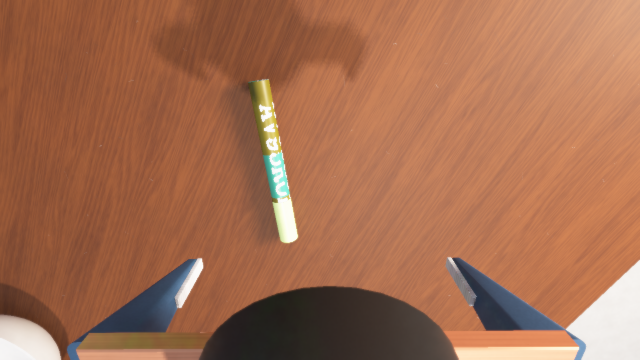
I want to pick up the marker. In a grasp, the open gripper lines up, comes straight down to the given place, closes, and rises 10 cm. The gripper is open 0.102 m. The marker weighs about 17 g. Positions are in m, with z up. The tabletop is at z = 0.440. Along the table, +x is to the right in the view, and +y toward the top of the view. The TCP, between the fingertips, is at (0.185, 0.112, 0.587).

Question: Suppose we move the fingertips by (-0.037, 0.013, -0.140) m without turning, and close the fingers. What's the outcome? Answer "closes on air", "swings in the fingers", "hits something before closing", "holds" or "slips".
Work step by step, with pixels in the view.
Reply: Open fingertips: (214, 144) and (338, 143)
Their height above the table: 0.007 m
Way in: clear.
The fingers overlap it by 0.009 m from their tips.
Width at the pads: 0.016 m
Once gripped, the pads press on it head-on.
Weight: about 17 g
Center of mass: (275, 167), 0.020 m horizontally from the middle of where it's gripped
The pads can hold that.
Answer: holds

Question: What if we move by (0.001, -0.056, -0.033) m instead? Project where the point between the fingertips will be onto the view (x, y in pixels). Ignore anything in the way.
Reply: (325, 306)

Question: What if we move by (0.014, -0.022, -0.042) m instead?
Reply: (347, 247)

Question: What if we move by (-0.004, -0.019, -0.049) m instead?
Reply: (315, 237)

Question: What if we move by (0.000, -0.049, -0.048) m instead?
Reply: (322, 279)
